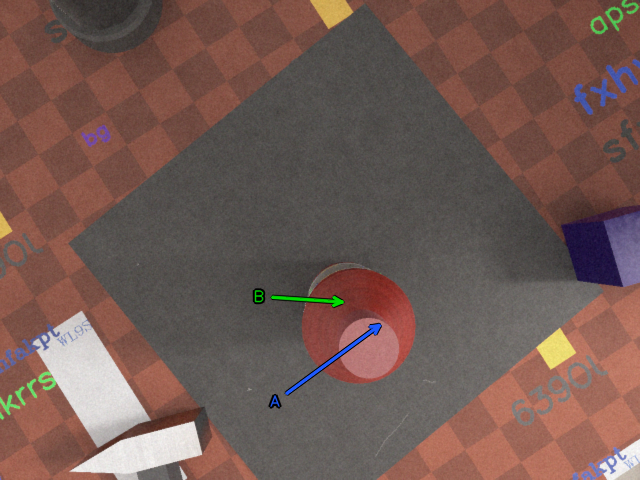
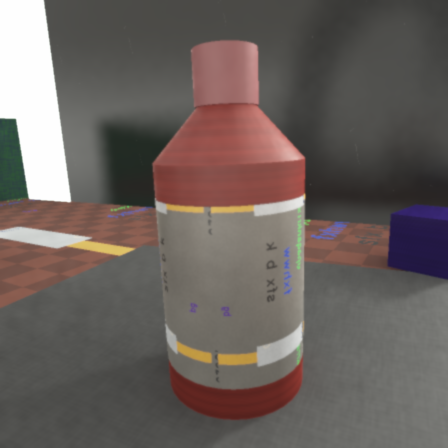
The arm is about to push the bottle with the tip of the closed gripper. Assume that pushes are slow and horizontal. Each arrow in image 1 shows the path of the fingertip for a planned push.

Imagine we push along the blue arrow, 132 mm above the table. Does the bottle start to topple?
Yes

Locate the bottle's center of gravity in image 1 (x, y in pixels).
(351, 312)
